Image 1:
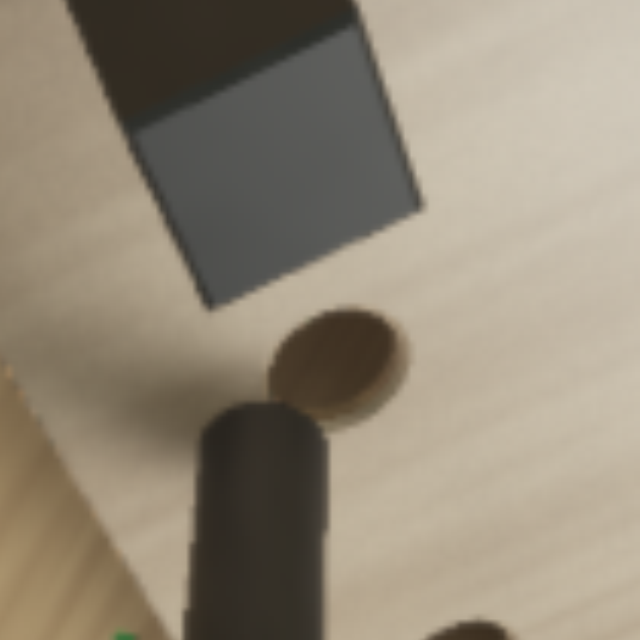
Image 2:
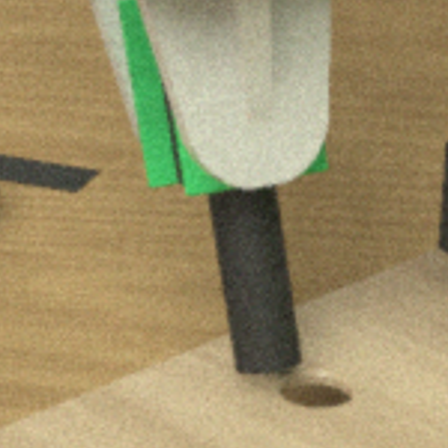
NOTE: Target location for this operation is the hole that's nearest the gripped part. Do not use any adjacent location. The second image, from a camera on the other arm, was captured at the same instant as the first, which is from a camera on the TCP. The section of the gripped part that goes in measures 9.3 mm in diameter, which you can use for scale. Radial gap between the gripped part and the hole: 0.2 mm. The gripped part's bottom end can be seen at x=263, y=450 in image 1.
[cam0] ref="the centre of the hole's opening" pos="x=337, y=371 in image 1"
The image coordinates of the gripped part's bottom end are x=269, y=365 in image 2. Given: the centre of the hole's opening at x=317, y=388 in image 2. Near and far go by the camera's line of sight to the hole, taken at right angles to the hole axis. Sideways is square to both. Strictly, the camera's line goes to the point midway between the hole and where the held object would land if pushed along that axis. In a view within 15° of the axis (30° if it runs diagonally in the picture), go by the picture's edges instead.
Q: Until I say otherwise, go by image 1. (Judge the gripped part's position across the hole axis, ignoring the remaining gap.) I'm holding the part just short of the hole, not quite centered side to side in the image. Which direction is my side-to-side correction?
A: Rightward.
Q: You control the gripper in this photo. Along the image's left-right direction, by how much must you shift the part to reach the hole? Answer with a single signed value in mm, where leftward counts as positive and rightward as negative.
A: -7 mm
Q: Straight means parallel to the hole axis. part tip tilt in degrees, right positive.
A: 18
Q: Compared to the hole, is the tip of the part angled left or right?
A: Right.
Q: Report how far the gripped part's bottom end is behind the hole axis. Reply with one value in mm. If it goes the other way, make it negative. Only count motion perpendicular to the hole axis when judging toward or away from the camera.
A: +2
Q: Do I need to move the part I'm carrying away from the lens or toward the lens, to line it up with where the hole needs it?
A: I need to move it toward the lens.
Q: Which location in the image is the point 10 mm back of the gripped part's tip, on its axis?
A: x=258, y=553
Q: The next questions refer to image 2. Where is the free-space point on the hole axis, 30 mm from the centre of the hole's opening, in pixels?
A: x=325, y=181
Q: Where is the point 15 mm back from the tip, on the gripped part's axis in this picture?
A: x=252, y=257
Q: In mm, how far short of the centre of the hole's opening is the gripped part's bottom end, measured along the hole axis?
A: 2 mm
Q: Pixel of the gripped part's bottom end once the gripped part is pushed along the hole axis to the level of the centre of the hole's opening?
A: x=268, y=376
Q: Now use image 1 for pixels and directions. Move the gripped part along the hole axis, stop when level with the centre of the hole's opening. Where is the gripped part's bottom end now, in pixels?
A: x=257, y=436
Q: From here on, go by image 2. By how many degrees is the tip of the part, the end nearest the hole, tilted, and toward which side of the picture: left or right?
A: 10° to the right
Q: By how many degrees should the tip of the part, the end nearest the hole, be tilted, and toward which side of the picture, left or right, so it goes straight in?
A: 10° to the left
